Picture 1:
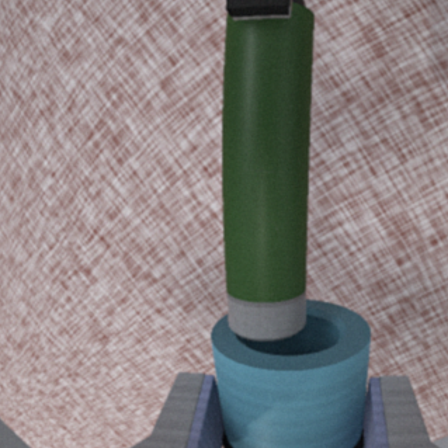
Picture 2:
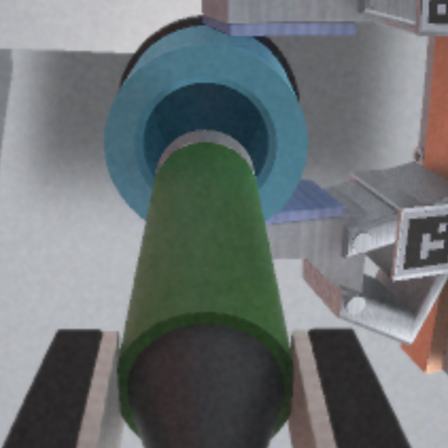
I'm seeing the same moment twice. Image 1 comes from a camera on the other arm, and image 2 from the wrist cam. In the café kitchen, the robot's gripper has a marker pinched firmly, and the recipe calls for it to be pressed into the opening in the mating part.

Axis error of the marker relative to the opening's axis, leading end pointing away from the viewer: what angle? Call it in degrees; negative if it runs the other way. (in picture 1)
1
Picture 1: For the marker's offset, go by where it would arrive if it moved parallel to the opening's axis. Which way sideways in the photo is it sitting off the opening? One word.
left
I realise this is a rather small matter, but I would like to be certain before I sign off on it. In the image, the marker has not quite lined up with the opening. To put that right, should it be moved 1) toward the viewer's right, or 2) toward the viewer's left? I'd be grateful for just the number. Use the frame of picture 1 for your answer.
1
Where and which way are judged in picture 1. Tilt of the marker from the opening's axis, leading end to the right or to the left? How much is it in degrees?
Left, 1°
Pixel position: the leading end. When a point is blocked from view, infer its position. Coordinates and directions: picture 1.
[267, 324]
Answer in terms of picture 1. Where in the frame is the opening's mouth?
[290, 327]
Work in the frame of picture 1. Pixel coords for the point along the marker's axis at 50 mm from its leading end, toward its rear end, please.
[267, 88]
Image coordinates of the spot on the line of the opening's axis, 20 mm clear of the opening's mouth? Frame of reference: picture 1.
[289, 239]
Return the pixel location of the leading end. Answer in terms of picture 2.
[205, 176]
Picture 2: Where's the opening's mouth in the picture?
[205, 146]
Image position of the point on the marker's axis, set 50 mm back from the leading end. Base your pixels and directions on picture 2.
[205, 312]
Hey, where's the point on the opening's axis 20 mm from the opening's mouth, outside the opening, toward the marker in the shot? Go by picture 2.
[203, 185]
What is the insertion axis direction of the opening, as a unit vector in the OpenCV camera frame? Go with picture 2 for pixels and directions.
[-0.01, -0.43, 0.90]
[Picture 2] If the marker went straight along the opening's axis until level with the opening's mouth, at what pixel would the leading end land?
[205, 174]
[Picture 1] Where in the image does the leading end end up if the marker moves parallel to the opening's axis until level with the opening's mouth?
[267, 327]
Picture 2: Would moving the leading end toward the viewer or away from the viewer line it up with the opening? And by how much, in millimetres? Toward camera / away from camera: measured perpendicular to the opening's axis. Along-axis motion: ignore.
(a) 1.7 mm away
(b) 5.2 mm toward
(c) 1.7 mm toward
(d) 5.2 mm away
b
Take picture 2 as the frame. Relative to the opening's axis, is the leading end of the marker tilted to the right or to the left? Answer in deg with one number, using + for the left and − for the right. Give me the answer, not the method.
1
